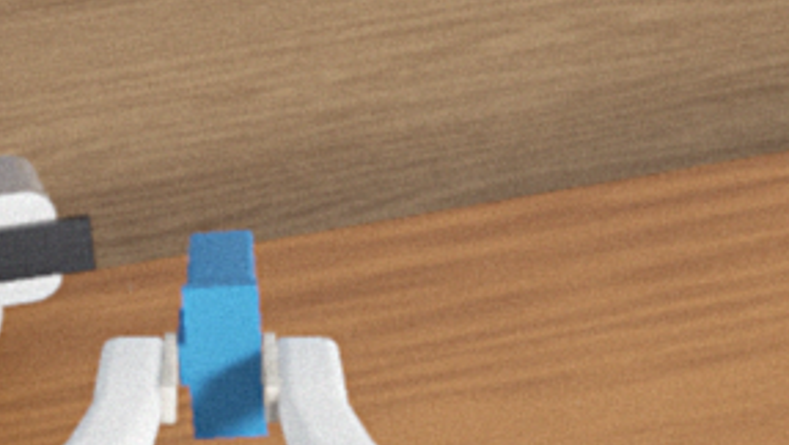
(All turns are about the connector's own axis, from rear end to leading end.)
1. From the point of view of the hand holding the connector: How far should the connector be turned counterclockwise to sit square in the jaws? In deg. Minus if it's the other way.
-4
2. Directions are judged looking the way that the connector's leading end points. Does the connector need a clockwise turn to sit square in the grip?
Yes
